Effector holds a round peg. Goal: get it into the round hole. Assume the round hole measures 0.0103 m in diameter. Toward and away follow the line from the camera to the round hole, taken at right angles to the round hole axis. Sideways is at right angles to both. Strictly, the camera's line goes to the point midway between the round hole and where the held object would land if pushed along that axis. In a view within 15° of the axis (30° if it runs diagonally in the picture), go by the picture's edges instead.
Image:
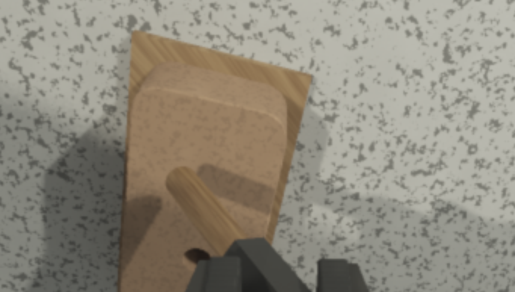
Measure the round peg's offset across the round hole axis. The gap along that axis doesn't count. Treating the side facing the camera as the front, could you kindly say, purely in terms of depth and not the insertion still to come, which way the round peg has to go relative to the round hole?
Toward the back
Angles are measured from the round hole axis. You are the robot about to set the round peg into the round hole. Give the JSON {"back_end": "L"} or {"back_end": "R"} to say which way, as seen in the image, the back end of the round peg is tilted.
{"back_end": "R"}
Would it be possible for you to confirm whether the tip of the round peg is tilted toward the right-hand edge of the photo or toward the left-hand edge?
It is tilted toward the left-hand edge.
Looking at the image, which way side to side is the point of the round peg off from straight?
Left
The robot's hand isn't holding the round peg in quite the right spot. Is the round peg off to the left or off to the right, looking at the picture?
It's off to the left.
